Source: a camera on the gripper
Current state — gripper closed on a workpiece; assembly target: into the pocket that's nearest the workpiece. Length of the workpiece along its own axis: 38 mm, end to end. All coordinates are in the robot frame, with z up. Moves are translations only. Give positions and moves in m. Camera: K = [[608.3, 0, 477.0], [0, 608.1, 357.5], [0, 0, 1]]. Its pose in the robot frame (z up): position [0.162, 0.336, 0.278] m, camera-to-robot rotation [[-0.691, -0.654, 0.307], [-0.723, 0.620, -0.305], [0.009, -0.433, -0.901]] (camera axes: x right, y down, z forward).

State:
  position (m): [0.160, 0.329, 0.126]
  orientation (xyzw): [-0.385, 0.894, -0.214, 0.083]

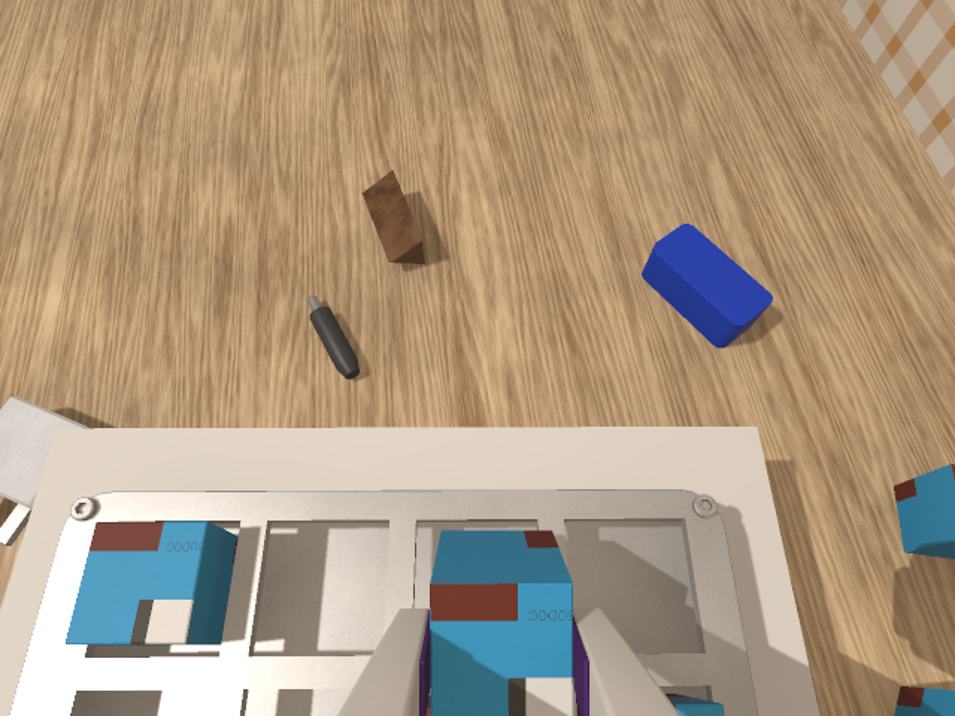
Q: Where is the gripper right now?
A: [0.160, 0.329, 0.126]
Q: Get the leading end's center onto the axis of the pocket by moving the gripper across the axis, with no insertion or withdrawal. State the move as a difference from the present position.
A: [0.004, 0.003, 0.000]
